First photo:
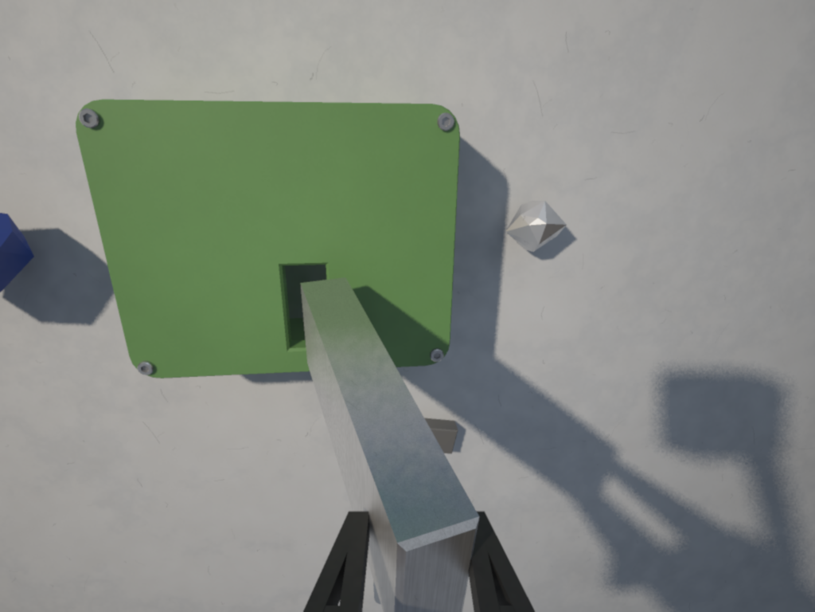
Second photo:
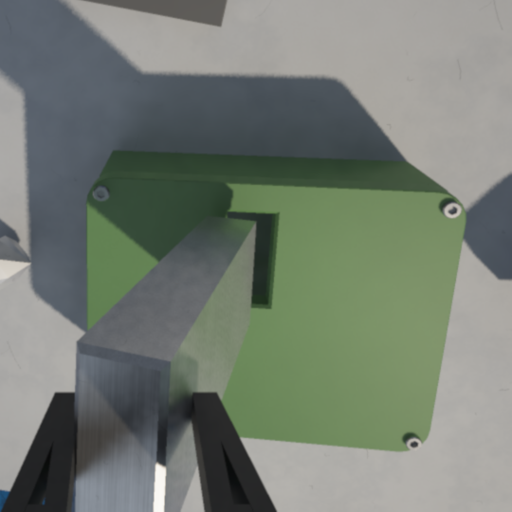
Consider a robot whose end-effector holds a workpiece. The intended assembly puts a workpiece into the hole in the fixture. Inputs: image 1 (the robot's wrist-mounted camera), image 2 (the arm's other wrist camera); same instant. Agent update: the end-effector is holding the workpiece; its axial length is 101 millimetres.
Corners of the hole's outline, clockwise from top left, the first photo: (281, 266), (325, 265), (330, 347), (289, 349)
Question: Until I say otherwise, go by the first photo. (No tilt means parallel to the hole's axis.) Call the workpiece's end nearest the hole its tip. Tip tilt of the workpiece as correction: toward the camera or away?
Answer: As correction, the tip should be tilted 5° away from the camera.
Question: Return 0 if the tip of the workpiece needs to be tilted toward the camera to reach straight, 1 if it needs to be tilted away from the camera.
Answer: 1
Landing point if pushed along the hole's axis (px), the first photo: (326, 310)
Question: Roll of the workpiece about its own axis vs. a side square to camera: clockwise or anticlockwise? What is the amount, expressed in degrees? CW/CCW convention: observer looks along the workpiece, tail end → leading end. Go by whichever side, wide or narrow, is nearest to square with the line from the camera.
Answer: Clockwise, 16 degrees
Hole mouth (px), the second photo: (248, 260)
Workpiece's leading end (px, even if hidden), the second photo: (229, 268)
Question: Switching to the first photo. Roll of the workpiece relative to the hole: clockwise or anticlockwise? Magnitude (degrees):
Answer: 0 degrees
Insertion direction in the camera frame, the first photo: [-0.11, -0.37, 0.92]
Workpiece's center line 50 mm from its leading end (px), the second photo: (192, 328)
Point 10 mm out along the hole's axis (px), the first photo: (304, 319)
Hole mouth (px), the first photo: (307, 308)
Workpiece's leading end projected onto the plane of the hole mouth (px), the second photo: (227, 256)
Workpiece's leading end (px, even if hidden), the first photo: (325, 319)
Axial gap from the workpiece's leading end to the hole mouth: 8.9 mm
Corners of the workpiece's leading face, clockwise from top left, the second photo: (211, 219), (252, 223), (246, 317), (206, 310)
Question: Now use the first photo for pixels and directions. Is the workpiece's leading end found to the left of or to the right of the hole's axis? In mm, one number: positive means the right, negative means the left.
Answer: 7.2
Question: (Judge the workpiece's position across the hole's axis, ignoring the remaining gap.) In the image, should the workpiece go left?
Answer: Yes
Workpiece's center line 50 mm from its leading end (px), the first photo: (362, 411)
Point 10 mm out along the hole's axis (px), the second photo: (251, 273)
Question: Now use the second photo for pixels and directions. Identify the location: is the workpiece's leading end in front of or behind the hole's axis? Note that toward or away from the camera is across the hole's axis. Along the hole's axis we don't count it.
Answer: In front
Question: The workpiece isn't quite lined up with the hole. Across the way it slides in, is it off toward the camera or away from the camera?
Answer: toward
